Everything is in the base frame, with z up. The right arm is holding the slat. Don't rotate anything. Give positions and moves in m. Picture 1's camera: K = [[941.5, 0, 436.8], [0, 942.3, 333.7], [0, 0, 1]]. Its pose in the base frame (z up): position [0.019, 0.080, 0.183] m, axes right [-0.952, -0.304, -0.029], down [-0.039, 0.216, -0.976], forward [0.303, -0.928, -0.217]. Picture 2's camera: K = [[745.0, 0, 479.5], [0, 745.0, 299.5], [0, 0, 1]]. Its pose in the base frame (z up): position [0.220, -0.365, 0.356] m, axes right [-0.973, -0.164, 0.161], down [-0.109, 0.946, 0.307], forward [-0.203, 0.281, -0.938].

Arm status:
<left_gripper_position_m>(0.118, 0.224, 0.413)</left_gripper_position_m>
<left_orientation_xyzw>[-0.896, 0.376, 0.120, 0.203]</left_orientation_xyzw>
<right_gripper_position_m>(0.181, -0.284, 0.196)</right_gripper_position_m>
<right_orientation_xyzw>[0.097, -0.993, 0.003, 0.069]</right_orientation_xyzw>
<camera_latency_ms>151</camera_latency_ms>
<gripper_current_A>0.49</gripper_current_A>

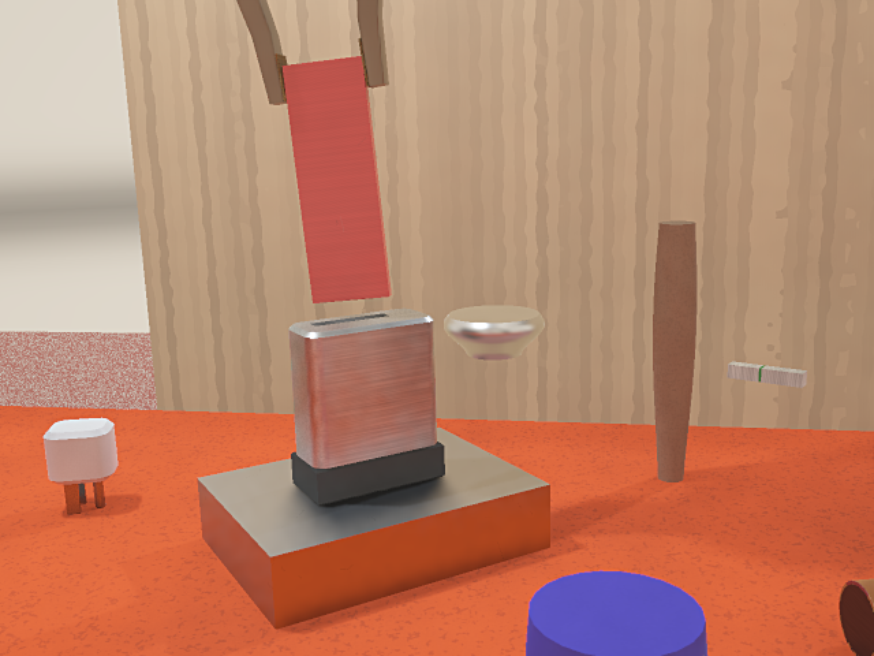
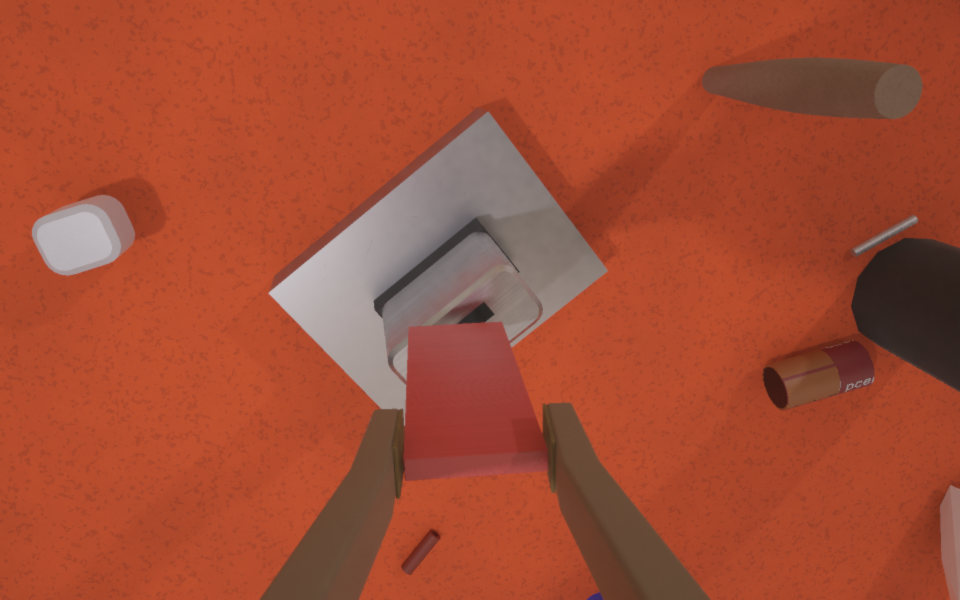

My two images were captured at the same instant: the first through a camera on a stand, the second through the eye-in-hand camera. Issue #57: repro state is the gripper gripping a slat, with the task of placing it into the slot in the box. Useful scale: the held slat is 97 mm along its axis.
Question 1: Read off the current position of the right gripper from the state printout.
(0.181, -0.284, 0.196)

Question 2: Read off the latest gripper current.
0.49 A

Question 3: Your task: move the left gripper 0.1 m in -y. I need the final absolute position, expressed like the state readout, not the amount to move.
(0.118, 0.124, 0.413)
